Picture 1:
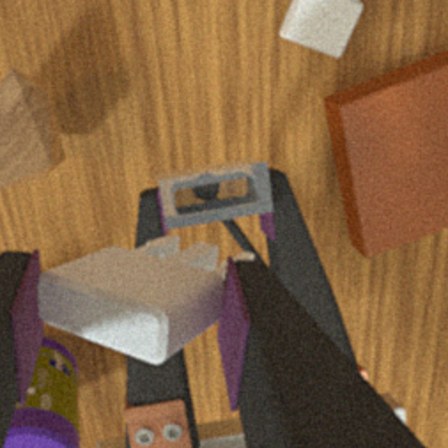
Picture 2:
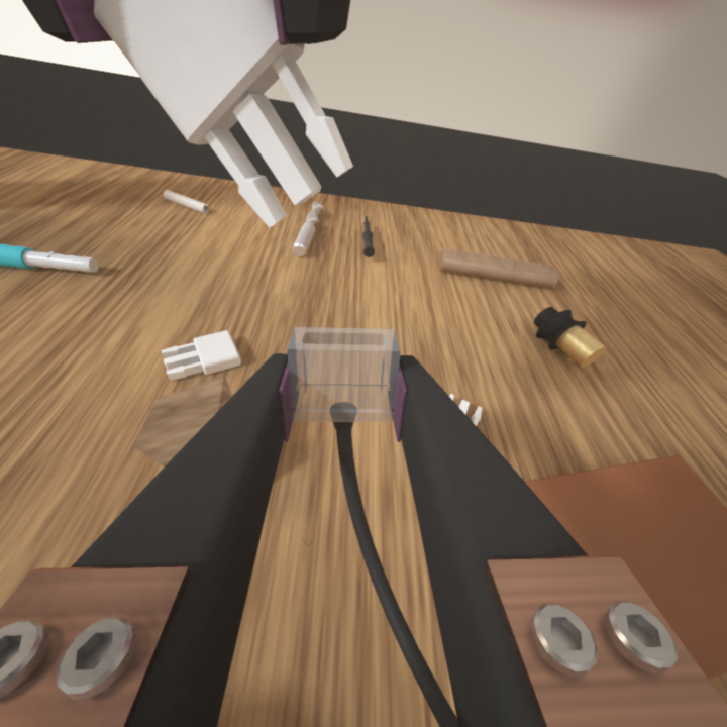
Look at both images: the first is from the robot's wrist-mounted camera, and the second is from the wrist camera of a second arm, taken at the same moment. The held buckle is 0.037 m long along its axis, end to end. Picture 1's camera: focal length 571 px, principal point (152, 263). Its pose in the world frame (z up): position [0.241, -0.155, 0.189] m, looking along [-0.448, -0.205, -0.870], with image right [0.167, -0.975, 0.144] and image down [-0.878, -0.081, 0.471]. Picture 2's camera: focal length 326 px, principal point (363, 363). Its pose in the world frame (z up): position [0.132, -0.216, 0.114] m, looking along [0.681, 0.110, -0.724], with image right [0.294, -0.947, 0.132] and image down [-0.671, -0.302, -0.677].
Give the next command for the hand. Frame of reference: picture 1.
Swing the held buckle's back end 34 deg right and 4 deg up in the image, pivoting on its leading end. Roll it 15 deg counterclockwise, as seen from its back end. Move the held buckle 5.5 mm right and 8.8 mm up in the image. Then push it straight in.

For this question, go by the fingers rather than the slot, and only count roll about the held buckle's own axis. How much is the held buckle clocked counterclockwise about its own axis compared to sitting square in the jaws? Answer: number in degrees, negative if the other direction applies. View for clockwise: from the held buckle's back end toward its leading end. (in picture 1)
-1
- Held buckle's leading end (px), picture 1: (209, 257)
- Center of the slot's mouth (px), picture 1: (216, 196)
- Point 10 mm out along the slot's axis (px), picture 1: (221, 200)
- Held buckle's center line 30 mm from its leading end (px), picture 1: (122, 302)
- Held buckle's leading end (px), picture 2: (309, 198)
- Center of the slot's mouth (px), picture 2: (344, 338)
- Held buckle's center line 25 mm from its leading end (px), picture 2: (213, 46)
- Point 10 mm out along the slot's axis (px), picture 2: (345, 302)
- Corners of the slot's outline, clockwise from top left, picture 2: (304, 332), (384, 333), (386, 345), (301, 343)
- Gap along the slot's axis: 33.3 mm
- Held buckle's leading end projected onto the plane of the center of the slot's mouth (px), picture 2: (315, 352)
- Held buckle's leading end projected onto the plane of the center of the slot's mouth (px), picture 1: (194, 230)

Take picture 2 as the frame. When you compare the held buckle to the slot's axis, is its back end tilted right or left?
Left
